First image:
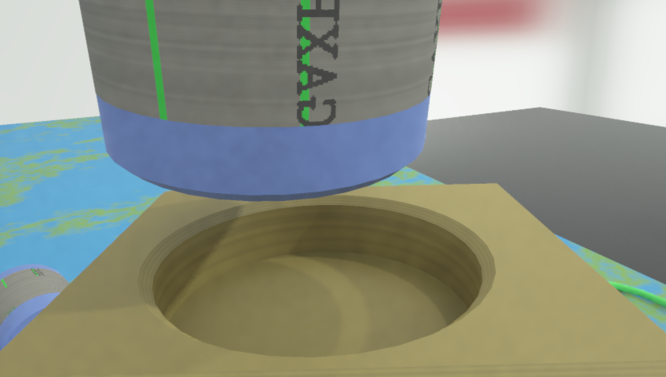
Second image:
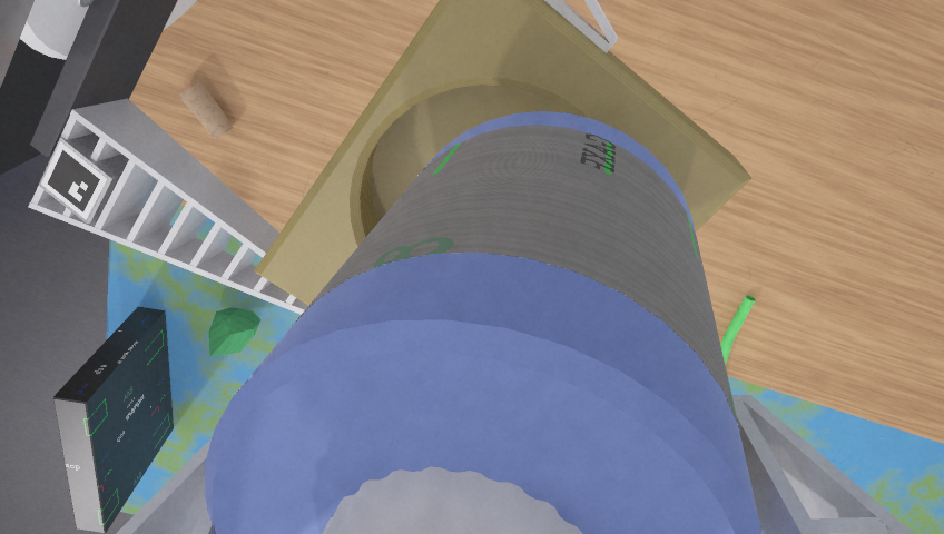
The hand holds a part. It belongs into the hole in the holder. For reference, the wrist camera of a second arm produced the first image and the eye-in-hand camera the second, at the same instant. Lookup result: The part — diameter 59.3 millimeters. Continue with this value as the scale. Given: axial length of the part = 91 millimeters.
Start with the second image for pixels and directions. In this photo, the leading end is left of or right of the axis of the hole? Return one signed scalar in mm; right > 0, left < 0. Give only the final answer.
12.5

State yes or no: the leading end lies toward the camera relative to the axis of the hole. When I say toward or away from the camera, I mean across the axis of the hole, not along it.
yes

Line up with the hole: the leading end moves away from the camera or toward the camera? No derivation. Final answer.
away
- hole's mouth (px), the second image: x=487, y=218
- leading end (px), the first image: x=271, y=137
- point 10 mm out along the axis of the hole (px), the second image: x=485, y=237

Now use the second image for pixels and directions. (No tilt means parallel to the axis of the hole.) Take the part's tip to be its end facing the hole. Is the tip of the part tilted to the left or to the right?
The tip is tilted to the right.

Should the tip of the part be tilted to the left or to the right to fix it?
The tip should be tilted to the left.
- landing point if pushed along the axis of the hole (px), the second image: x=541, y=213
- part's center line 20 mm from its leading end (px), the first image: x=268, y=31
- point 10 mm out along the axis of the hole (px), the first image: x=316, y=199
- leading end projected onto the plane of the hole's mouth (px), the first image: x=277, y=231
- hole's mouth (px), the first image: x=318, y=249
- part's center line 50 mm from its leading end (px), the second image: x=505, y=403
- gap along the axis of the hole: 20.0 mm
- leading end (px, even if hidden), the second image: x=543, y=253

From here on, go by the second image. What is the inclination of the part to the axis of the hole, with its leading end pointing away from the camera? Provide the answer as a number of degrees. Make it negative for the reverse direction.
2

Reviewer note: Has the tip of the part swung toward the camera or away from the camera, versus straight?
The tip has swung 2° away from the camera.

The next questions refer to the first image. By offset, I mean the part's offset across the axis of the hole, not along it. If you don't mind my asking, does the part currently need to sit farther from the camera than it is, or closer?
closer

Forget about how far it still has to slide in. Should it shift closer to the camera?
Yes

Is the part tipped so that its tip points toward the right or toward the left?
Its tip points toward the left.
